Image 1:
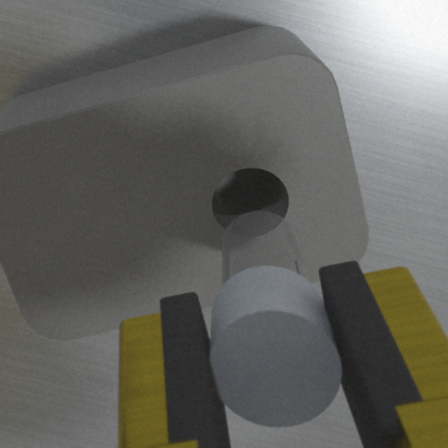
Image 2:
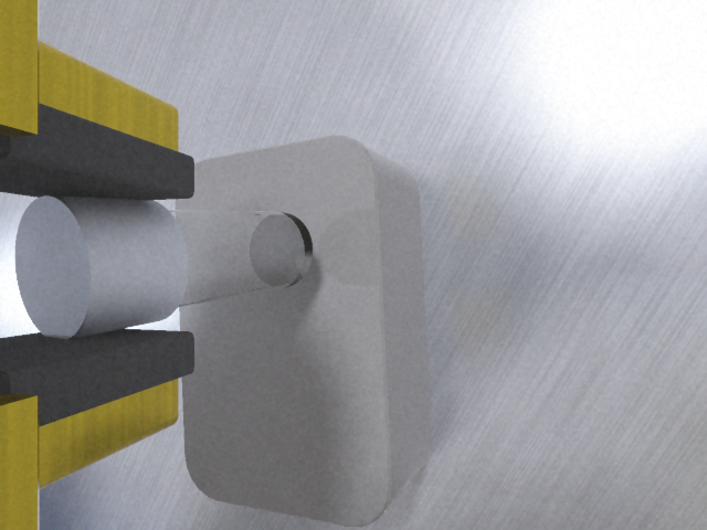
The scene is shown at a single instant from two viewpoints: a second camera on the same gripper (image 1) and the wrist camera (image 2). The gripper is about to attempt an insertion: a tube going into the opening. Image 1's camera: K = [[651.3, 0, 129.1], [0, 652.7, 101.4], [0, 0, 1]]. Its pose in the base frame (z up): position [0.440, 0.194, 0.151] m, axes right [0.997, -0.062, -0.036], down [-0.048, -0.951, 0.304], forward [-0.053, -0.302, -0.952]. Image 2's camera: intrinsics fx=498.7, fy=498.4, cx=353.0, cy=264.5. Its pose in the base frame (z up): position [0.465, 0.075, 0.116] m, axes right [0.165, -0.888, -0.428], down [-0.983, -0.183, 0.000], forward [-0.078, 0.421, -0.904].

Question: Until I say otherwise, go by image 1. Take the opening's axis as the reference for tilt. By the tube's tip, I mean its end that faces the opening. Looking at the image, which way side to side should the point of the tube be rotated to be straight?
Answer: Left
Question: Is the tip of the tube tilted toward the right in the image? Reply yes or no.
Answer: yes
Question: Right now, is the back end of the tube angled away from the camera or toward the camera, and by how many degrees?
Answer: Toward the camera, 8 degrees
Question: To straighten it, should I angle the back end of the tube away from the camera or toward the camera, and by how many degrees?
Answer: Away from the camera, 8 degrees
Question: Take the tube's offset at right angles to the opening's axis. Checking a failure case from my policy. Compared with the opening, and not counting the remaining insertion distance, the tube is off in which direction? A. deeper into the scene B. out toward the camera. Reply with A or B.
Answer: A
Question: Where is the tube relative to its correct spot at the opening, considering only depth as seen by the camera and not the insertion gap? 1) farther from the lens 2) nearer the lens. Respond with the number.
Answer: 1
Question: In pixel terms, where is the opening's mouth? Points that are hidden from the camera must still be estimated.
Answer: (250, 203)
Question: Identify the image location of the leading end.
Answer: (259, 244)
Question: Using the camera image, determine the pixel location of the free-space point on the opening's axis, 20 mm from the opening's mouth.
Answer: (266, 254)
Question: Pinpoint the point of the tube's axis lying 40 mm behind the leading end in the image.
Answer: (274, 366)
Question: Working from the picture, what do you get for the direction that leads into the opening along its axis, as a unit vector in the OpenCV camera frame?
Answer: [0.04, -0.30, 0.95]
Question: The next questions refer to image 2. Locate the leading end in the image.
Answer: (277, 250)
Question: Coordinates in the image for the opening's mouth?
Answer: (280, 250)
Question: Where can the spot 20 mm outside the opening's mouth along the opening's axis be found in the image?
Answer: (214, 247)
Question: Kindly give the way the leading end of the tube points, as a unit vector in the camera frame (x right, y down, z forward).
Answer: [0.54, -0.08, 0.84]
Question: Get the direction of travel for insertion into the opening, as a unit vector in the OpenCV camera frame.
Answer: [0.43, 0.00, 0.90]
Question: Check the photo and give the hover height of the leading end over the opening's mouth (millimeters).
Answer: 8 mm
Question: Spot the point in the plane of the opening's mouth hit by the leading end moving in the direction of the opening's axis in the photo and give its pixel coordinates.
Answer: (299, 251)
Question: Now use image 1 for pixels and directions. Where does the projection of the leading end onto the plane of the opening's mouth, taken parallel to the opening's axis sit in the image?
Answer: (253, 223)
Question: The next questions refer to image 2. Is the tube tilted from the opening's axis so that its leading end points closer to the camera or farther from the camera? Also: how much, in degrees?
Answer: closer, 7°
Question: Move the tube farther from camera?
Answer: Yes
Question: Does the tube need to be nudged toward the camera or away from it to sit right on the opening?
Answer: Away from it
